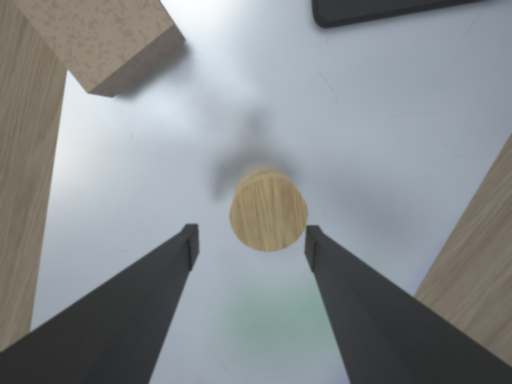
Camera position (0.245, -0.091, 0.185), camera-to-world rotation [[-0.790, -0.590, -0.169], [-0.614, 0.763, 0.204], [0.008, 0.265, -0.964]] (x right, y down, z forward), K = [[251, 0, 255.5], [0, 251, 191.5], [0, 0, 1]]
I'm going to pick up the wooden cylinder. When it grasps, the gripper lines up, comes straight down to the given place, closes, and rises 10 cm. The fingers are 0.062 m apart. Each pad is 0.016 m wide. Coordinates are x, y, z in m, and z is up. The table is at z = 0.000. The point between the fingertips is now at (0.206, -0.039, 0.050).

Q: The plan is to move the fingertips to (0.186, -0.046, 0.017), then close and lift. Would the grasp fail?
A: Yes.

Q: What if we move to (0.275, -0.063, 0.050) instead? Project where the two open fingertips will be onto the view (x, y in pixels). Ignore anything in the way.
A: (115, 130) and (234, 132)

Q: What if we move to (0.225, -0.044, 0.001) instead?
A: (196, 190) and (278, 191)

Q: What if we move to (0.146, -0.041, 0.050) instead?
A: (281, 288) and (380, 289)

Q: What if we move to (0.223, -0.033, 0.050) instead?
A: (169, 228) and (276, 229)

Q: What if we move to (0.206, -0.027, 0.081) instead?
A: (171, 285) and (301, 286)

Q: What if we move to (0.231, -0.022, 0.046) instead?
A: (150, 232) and (254, 234)
